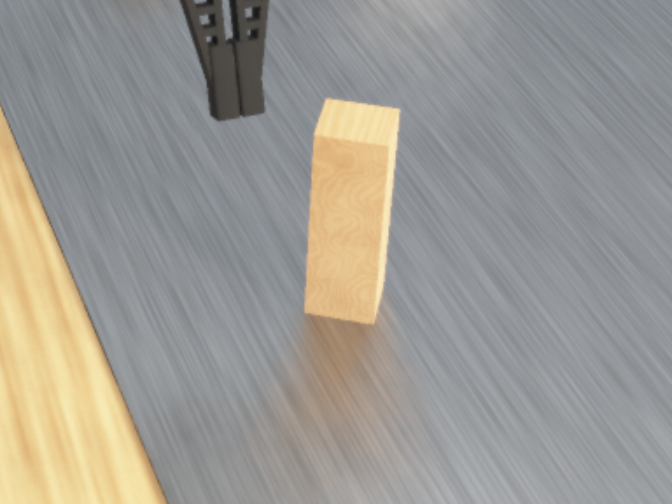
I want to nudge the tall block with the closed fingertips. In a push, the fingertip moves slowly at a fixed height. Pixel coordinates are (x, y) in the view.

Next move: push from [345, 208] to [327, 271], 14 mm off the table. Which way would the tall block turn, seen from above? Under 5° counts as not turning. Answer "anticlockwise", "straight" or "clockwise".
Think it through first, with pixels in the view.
In the view, it goes mostly down.
The center of mass is at [350, 214]. Projected to the push's height, it's at [346, 271].
The push's line passes left of the center of mass.
Pushing down, left of the center of mass, turns it counterclockwise.
Answer: anticlockwise
